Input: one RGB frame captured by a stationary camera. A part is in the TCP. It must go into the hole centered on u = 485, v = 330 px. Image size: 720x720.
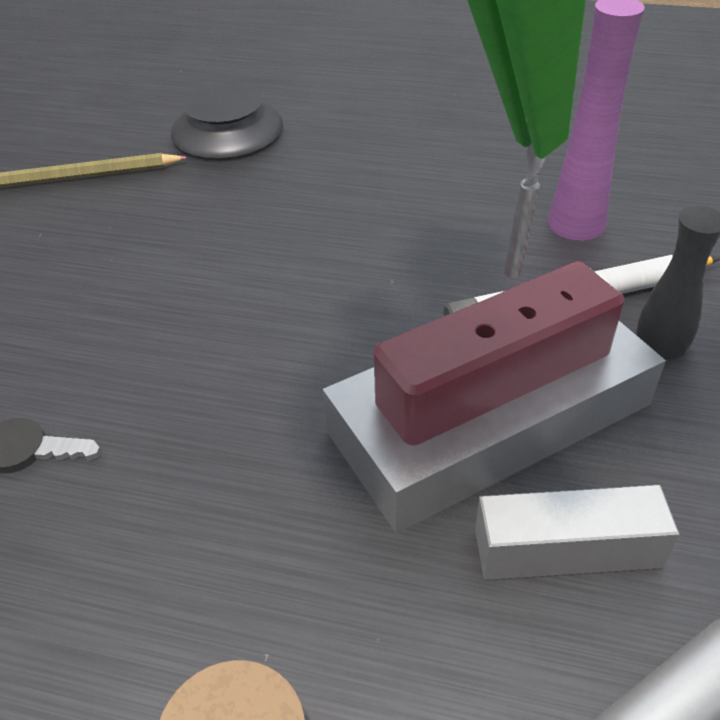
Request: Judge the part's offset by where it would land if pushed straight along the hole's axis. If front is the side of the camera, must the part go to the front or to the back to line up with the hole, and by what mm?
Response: To the front, 5.1 mm.
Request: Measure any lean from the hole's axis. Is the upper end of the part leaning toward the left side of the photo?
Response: No
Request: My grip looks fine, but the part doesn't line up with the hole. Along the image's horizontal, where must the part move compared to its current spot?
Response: To the left of it.
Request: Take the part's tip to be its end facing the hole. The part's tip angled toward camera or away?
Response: away
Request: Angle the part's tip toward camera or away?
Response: toward
